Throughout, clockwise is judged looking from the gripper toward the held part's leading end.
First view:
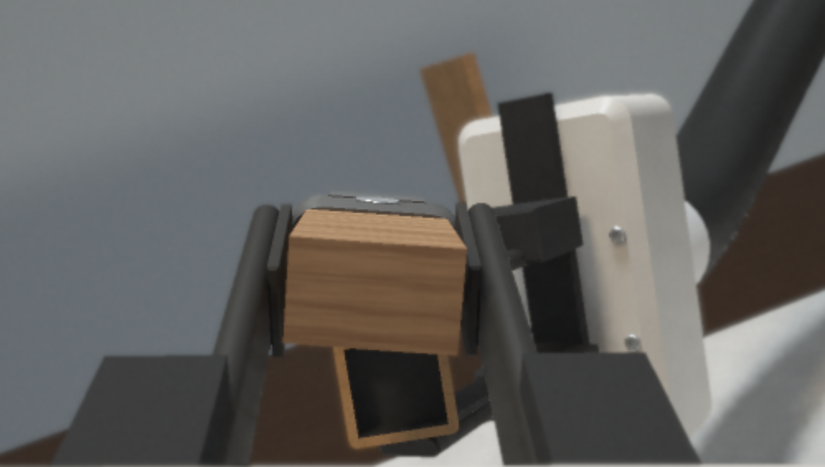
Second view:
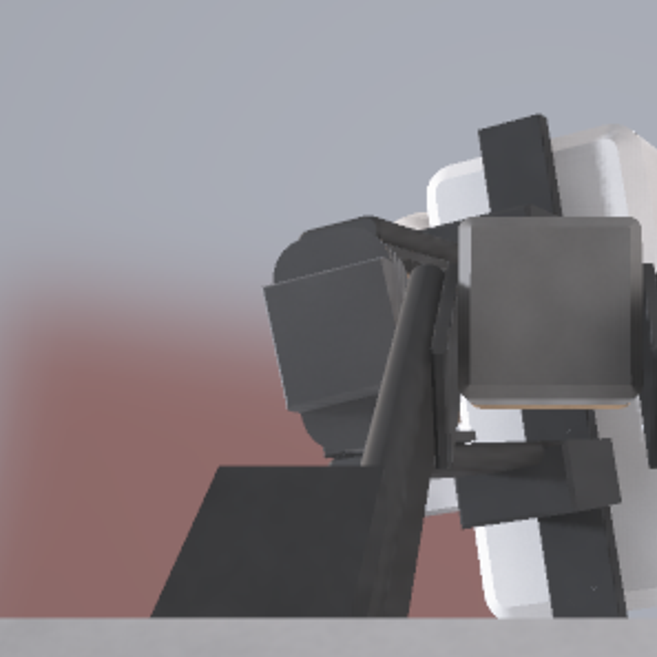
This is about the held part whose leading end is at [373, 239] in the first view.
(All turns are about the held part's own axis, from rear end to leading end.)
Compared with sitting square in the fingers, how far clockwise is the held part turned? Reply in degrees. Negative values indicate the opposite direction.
4

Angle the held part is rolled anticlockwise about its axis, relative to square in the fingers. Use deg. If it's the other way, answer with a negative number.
-4

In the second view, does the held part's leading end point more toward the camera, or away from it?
toward

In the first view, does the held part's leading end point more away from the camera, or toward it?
away
